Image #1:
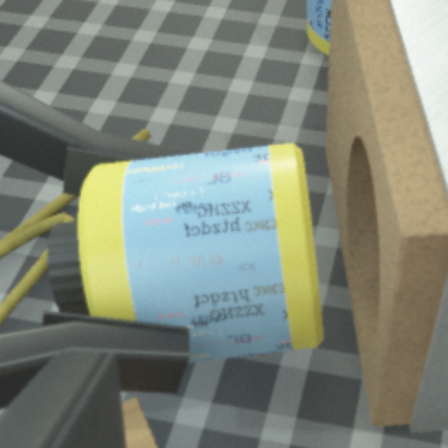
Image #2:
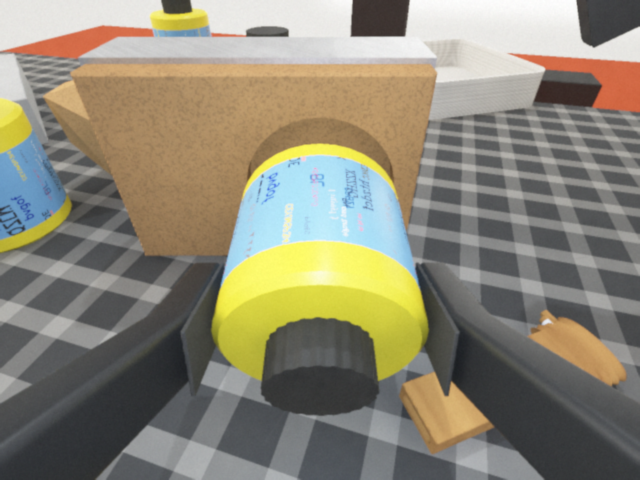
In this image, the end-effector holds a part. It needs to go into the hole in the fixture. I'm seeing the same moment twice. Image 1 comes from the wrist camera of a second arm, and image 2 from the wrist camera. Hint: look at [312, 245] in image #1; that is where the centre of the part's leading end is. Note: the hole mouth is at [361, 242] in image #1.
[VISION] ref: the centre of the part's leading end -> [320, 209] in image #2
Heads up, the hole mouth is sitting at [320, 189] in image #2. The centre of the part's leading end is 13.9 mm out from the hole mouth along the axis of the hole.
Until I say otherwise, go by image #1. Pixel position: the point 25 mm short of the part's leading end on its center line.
[222, 256]
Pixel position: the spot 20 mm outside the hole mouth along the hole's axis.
[290, 247]
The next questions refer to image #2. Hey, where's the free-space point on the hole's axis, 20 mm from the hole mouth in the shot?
[320, 219]
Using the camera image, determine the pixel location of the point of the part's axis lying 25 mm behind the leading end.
[320, 259]
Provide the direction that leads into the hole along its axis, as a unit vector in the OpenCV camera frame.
[0.00, -0.64, 0.77]
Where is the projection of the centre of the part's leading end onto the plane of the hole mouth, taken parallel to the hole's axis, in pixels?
[320, 189]
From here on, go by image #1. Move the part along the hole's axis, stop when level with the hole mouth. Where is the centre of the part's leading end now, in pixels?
[361, 242]
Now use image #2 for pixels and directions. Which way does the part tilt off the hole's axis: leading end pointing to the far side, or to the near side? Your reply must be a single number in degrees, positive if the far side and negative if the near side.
-4
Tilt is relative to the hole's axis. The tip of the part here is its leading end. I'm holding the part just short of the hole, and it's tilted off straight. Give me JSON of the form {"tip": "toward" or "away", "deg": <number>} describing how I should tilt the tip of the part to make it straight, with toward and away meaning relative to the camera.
{"tip": "away", "deg": 4}
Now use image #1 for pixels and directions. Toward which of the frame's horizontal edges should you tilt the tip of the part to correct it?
Toward the bottom edge
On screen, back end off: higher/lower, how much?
Lower, 3°
